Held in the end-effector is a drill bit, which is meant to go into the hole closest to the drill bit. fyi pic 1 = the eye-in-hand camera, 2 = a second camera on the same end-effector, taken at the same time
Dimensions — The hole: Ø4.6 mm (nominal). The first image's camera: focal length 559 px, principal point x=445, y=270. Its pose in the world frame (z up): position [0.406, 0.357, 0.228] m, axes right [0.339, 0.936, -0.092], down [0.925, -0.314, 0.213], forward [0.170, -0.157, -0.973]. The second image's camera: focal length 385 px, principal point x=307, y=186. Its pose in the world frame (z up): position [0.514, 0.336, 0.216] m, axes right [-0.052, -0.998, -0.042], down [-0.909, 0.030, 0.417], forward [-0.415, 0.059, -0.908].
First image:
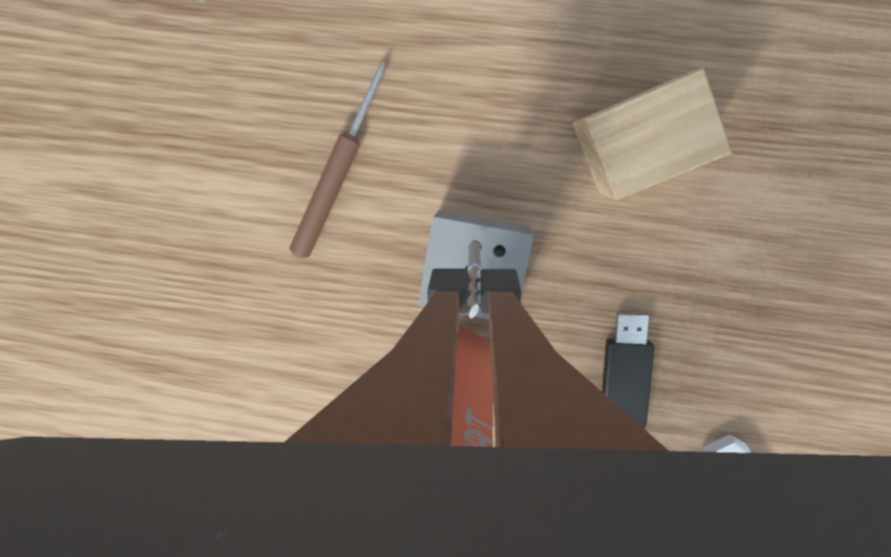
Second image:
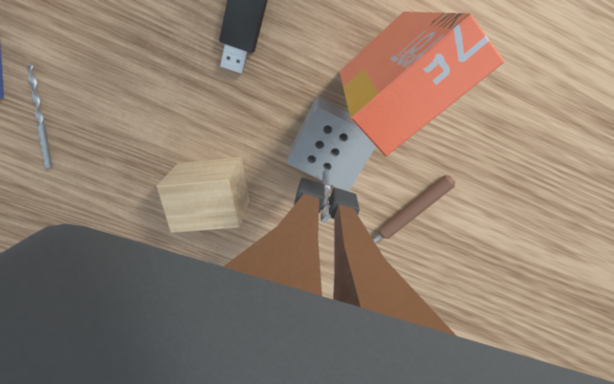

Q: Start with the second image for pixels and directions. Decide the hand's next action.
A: Swing the drill bit's back end 6° farther from the camera, pivoting on its leading end. Move the drill bit 1 mm closer to the camera. Then slide it straight in.
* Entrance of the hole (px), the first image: x=475, y=246
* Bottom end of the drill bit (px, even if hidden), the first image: x=474, y=246
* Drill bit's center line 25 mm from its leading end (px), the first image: x=474, y=267
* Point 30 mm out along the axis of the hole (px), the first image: x=471, y=262
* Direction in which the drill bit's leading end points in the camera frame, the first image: [0.05, -0.31, 0.95]
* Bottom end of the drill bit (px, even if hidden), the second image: x=326, y=173
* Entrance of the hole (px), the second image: x=326, y=166
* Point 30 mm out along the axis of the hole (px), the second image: x=327, y=190
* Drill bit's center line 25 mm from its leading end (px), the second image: x=326, y=188
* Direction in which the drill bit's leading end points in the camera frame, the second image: [0.05, -0.31, 0.95]
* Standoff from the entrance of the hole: 6 mm
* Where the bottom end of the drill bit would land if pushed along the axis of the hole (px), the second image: x=326, y=168
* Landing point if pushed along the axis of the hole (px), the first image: x=475, y=243
